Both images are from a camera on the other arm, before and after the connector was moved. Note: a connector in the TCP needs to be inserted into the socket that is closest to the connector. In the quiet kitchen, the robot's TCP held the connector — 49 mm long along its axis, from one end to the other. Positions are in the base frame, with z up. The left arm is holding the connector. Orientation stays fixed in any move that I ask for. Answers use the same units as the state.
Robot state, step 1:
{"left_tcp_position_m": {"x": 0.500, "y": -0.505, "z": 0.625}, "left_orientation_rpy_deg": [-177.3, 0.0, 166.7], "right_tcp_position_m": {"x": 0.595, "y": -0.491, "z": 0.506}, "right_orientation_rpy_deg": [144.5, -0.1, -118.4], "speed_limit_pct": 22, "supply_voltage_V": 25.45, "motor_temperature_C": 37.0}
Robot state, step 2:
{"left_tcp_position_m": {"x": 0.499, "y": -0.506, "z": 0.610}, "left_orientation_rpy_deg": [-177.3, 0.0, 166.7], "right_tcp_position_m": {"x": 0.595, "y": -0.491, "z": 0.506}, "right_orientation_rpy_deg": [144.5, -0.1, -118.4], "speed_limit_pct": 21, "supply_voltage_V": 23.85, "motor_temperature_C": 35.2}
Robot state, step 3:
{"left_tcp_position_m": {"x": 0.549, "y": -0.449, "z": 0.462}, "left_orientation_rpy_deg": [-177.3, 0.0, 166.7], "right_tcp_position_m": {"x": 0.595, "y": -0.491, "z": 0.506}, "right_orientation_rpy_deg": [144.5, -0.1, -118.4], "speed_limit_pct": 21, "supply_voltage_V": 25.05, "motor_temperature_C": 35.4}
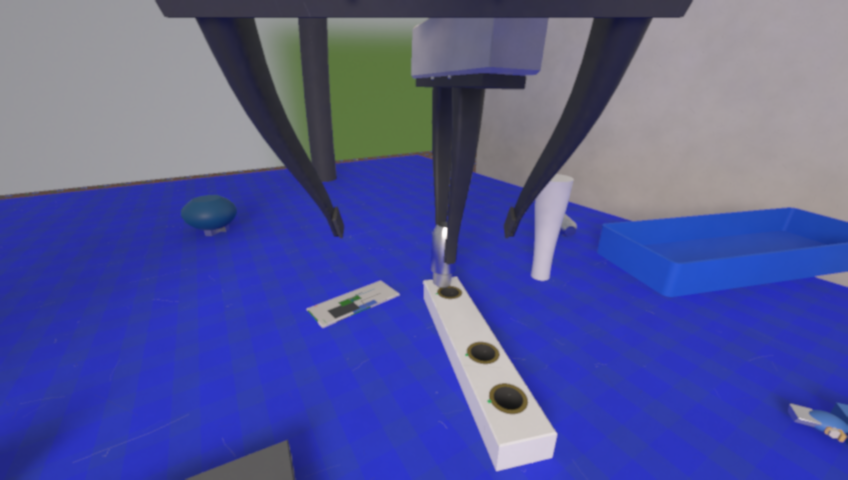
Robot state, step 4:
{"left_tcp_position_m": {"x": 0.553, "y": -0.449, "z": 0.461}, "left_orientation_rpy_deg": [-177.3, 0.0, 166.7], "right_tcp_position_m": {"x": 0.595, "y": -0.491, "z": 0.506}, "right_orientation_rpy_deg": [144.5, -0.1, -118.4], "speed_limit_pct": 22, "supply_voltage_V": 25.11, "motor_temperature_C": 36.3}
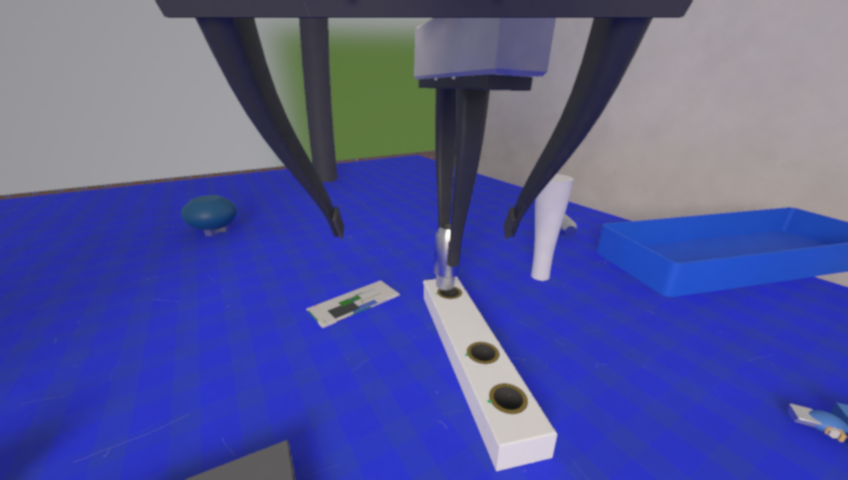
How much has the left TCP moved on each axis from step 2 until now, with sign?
{"x": 0.054, "y": 0.057, "z": -0.149}
